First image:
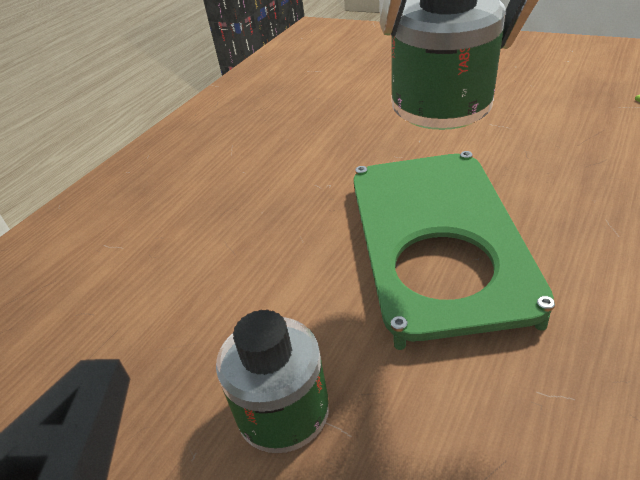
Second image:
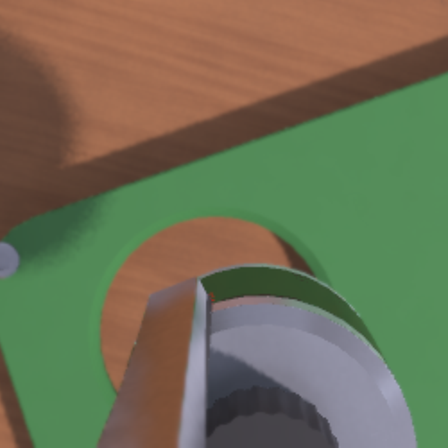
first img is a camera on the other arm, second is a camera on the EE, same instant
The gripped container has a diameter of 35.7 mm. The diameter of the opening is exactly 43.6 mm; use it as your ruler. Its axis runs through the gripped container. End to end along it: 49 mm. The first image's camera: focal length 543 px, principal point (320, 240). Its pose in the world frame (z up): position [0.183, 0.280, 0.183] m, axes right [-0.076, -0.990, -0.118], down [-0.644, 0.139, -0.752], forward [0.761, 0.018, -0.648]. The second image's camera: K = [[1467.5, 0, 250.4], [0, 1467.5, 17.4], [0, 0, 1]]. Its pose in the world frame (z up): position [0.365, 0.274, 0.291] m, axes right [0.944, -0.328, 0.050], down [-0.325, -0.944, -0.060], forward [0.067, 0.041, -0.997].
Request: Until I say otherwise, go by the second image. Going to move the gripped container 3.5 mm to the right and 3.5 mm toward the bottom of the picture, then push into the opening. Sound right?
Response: No. That move goes the wrong way. Swing the gripped container's tail end 2 degrees toward the top of the picture, pivoting on its leading end. Move the gripped container 3.5 mm to the left and 3.5 mm toward the bottom of the picture. Then slide it straight in.
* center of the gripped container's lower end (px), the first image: (441, 106)
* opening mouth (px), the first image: (443, 260)
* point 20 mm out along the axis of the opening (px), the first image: (445, 226)
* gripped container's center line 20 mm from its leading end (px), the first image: (444, 53)
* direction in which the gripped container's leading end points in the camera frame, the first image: [0.09, 0.73, 0.68]
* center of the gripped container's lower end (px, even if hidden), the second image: (254, 390)
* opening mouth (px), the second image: (215, 334)
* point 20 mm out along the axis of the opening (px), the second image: (218, 352)
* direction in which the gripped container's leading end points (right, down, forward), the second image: [-0.02, 0.02, 1.00]
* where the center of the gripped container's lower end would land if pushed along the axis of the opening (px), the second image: (234, 315)
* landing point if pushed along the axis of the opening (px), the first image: (436, 254)
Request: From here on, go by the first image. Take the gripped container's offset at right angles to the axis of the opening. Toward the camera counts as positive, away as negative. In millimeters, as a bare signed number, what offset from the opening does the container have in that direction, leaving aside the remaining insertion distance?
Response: -3.8
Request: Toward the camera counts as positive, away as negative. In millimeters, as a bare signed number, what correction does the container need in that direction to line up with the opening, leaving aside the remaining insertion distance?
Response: 3.8
